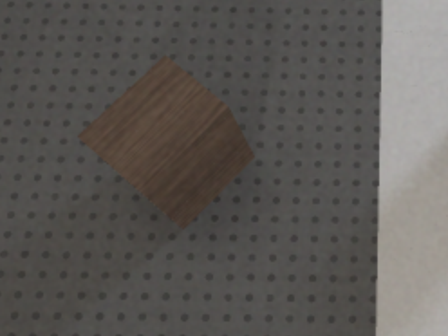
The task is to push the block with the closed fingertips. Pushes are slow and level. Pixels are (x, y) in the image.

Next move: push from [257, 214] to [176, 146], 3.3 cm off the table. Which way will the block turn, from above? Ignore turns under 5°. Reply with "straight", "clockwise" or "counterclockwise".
straight
